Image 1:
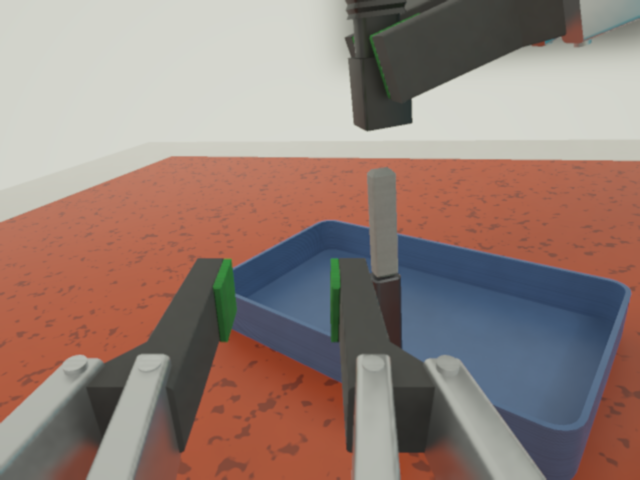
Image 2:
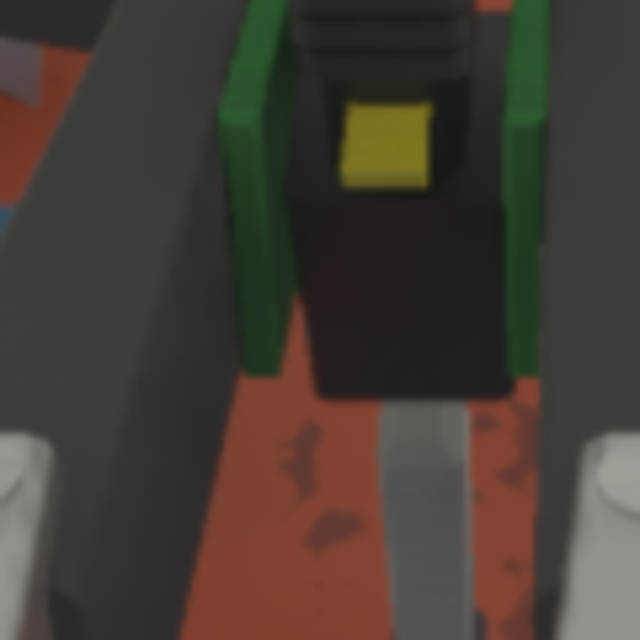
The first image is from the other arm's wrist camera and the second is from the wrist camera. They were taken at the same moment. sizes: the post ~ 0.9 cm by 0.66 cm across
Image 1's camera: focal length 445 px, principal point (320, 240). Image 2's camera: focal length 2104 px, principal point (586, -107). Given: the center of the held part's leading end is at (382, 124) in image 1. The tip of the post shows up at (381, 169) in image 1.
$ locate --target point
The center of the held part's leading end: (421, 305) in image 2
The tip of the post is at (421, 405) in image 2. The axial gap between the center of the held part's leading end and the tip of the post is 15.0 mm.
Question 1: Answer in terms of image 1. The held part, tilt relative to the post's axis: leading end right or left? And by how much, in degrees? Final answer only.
Right, 1.4°
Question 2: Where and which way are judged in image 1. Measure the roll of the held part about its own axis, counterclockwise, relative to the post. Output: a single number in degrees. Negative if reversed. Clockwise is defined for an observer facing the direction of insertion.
0.0
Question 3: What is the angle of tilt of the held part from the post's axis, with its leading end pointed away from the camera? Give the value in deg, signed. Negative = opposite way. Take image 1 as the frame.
1.7
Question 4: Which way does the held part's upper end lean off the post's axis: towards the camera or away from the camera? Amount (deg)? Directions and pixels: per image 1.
Towards, 1.7°
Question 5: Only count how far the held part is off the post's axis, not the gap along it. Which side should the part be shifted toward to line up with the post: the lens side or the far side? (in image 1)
the lens side
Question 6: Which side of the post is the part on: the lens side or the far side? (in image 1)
the far side
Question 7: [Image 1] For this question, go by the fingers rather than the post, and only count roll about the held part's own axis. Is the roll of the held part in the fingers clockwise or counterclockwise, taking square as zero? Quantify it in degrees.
0.0°
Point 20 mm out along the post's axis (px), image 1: (378, 109)
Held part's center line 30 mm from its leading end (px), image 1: (376, 25)
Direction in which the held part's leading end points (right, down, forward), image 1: [0.12, 0.89, 0.43]
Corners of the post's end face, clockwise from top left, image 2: (398, 369), (449, 370), (445, 442), (393, 442)
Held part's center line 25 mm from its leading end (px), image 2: (400, 65)
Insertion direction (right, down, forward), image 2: [-0.02, 0.72, 0.70]
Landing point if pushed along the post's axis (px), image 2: (428, 420)
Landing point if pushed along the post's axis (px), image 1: (383, 168)
